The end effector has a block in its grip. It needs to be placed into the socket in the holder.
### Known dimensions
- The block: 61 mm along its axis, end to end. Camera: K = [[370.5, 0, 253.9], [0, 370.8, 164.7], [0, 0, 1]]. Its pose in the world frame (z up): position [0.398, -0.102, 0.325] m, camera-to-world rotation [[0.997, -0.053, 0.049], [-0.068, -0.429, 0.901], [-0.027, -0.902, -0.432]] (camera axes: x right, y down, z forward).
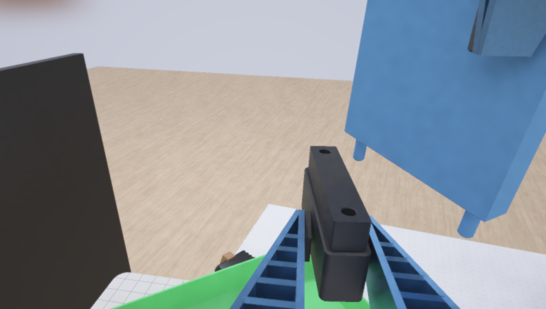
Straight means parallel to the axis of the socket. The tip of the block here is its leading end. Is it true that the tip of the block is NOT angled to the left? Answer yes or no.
no
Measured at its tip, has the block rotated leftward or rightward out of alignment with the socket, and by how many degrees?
Leftward, 2.6°
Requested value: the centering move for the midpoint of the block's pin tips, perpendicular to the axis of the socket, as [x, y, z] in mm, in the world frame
[-17.7, 14.6, 0.9]
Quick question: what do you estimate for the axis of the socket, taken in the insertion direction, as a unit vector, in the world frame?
[-0.04, 0.01, -1.00]
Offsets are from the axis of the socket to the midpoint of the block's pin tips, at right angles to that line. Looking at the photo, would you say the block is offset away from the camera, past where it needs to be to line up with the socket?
No
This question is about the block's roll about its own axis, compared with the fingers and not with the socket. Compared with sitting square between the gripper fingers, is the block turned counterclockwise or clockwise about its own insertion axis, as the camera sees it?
Counterclockwise
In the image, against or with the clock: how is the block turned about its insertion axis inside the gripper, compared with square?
against the clock
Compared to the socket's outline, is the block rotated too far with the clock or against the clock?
against
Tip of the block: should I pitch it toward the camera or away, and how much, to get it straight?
Toward, 4.5°
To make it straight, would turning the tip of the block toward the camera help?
Yes
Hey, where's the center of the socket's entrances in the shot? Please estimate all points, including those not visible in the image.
(335, 176)
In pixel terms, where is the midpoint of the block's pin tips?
(403, 191)
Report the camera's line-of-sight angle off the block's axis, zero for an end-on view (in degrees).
58.5
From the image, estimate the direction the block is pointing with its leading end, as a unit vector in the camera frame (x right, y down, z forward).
[-0.03, 0.85, 0.52]
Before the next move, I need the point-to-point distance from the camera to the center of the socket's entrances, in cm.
13.2 cm
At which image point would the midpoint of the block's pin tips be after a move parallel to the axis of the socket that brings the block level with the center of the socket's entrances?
(402, 197)
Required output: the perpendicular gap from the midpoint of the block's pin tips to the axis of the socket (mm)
23
